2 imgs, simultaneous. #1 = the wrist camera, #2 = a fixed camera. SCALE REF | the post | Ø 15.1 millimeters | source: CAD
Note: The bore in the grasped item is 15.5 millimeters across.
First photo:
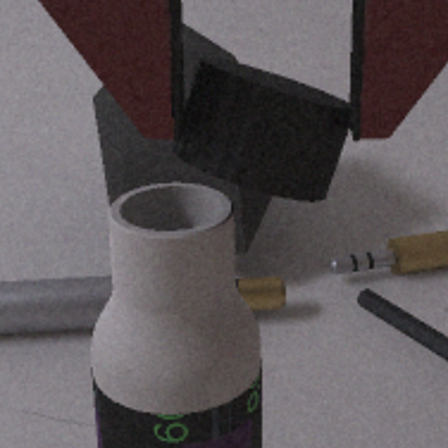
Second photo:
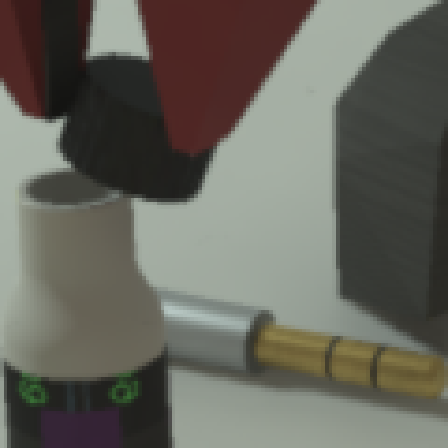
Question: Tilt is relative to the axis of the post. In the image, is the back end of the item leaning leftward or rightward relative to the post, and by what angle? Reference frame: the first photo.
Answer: Rightward, 19°
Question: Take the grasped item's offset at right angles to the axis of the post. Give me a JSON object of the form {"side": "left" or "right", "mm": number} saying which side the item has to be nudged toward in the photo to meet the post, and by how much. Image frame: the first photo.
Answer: {"side": "left", "mm": 9}
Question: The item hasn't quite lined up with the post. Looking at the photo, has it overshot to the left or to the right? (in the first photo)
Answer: It has overshot to the right.
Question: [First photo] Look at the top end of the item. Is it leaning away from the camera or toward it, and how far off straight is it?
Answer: Away from the camera, 12 degrees
